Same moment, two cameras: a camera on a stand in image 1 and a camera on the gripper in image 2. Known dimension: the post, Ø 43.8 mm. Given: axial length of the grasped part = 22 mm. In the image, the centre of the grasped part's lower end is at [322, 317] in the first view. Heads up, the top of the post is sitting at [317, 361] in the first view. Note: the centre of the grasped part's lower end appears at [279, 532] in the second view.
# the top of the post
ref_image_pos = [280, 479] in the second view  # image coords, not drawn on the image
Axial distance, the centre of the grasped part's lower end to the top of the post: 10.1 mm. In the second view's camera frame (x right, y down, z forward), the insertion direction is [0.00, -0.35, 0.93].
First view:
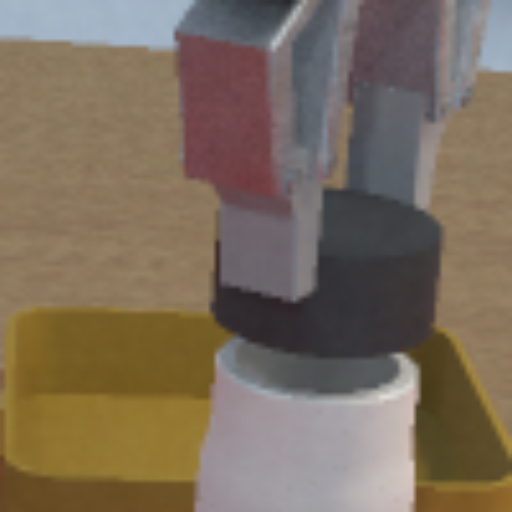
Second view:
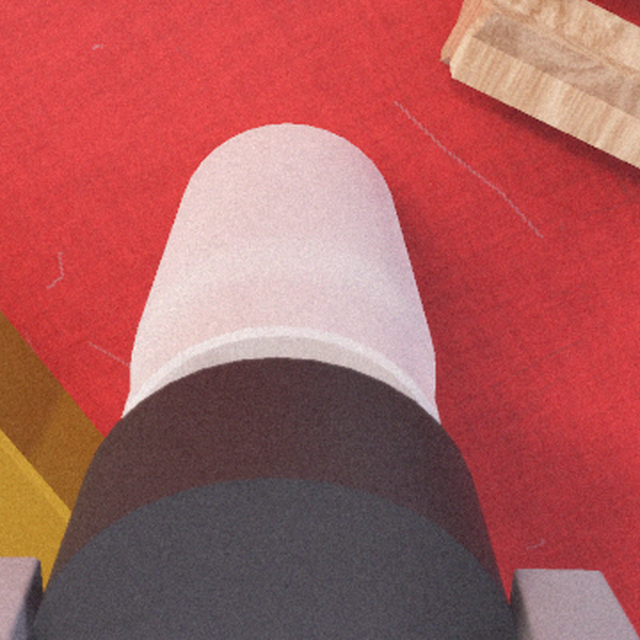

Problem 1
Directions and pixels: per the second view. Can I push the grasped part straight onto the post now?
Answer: Yes. It's lined up and straight, so slide it straight on.
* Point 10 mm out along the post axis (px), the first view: [321, 317]
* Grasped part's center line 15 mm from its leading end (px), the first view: [328, 250]
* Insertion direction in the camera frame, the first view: [-0.10, 0.97, 0.22]
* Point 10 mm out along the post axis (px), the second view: [279, 531]
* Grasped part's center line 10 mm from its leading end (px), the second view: [277, 594]
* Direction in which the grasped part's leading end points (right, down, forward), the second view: [0.00, -0.35, 0.93]
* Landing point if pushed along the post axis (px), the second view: [280, 479]
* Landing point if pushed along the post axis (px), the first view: [317, 361]
